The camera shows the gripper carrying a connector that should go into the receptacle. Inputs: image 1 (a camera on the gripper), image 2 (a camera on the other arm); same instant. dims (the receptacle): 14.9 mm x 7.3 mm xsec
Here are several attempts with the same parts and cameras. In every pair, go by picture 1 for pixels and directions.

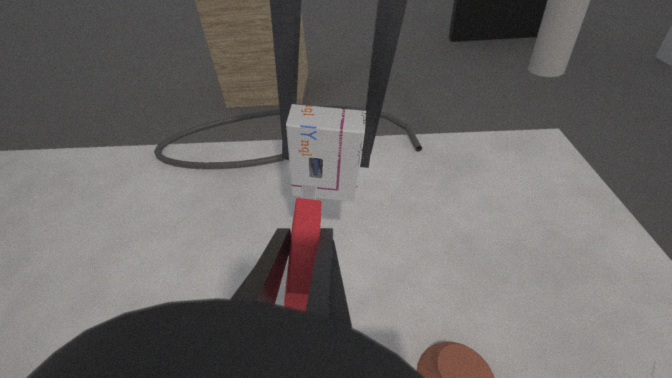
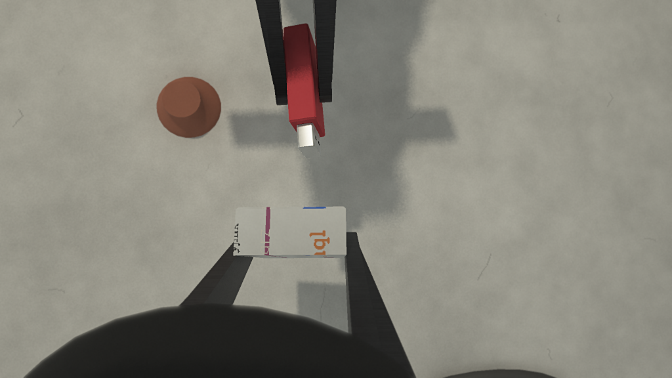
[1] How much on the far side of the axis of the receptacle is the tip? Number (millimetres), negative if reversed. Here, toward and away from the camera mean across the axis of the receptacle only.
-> -8.1
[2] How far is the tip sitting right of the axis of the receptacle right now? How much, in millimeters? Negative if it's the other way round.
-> -1.5
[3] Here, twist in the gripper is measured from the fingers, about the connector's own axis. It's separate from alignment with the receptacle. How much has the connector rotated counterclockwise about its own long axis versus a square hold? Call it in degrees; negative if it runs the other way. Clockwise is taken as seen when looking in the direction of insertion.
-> -11

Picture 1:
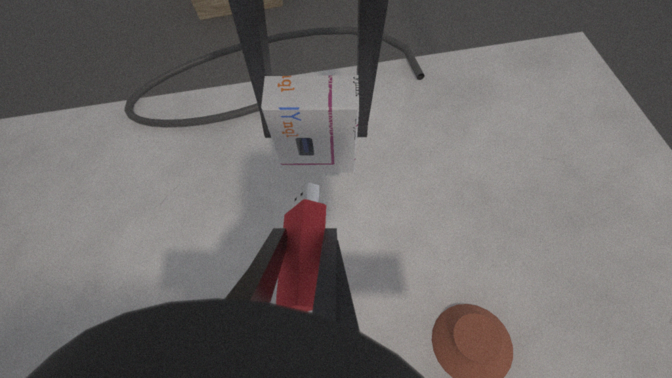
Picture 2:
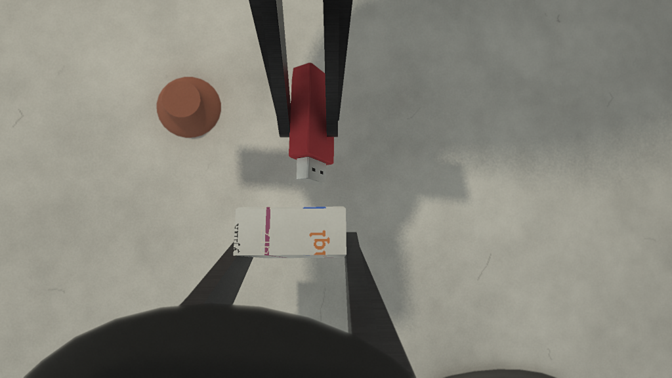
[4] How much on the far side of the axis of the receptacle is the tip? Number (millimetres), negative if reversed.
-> 8.4
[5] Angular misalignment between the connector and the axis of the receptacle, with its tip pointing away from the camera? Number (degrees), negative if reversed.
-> 2
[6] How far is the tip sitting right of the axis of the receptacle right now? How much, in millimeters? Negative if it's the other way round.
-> 1.3
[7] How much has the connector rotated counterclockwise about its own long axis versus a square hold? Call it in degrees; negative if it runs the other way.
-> -32
